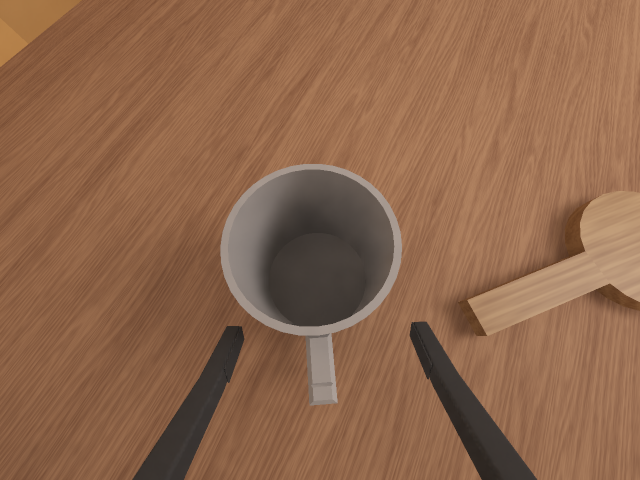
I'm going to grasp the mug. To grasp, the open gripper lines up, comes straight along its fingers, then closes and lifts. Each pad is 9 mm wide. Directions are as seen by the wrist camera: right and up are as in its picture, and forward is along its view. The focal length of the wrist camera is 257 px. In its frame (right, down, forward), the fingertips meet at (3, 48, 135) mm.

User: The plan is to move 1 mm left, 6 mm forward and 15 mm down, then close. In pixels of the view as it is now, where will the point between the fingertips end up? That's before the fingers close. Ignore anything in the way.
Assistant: (323, 354)

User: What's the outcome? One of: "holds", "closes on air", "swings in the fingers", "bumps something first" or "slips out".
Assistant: holds
